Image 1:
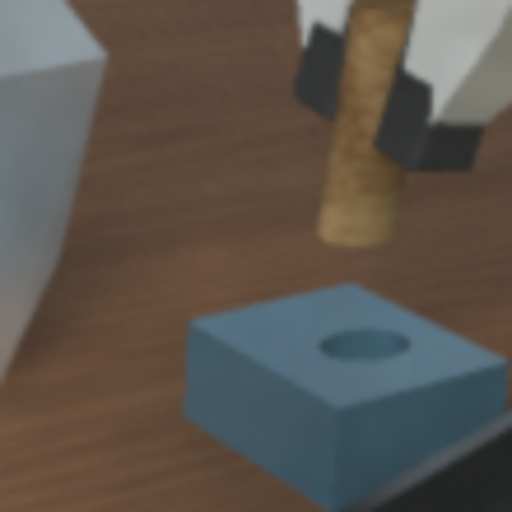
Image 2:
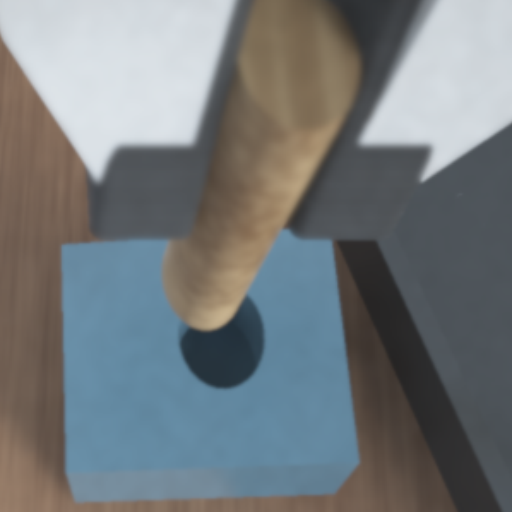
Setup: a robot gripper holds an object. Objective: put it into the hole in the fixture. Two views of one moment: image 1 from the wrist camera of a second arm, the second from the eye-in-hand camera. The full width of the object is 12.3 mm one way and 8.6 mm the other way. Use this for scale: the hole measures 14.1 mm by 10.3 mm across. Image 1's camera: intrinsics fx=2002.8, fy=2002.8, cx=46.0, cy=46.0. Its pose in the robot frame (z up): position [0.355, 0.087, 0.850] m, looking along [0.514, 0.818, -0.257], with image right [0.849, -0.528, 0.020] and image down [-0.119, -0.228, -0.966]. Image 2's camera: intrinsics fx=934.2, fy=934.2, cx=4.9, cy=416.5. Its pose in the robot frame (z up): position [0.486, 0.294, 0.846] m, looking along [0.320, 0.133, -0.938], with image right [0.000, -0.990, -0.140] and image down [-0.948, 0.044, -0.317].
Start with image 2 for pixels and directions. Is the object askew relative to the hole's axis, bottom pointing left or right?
Left
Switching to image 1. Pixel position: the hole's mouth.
[364, 345]
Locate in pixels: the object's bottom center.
[357, 230]
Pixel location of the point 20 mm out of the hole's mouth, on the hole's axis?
[373, 209]
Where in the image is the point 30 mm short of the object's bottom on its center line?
[389, 30]
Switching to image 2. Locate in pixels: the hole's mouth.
[221, 334]
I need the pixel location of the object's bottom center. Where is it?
[202, 276]
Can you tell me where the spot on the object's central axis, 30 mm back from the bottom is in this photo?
[281, 94]
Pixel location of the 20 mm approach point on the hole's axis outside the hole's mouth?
[236, 255]
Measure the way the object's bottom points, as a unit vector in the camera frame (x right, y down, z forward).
[0.00, 0.31, 0.95]
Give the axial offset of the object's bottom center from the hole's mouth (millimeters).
15.9 mm
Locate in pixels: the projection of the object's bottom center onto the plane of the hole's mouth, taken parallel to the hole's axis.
[194, 336]
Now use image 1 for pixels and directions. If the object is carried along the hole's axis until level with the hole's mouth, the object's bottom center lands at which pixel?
[350, 337]
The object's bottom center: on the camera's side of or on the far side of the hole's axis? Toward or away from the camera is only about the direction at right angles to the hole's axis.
Far side
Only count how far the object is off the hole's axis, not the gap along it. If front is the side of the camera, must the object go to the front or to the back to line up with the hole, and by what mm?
To the front, 2.4 mm.
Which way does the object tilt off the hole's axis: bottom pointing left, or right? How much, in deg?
Left, 5.1 degrees
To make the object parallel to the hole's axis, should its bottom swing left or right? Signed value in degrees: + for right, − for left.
+5.1
